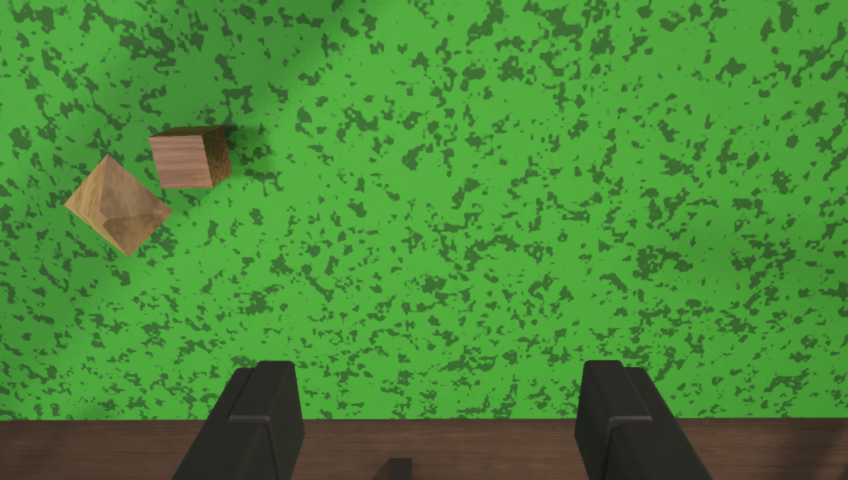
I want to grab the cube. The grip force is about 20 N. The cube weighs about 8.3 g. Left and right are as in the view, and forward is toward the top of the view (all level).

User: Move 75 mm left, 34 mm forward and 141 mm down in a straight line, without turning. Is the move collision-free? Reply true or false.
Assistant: false
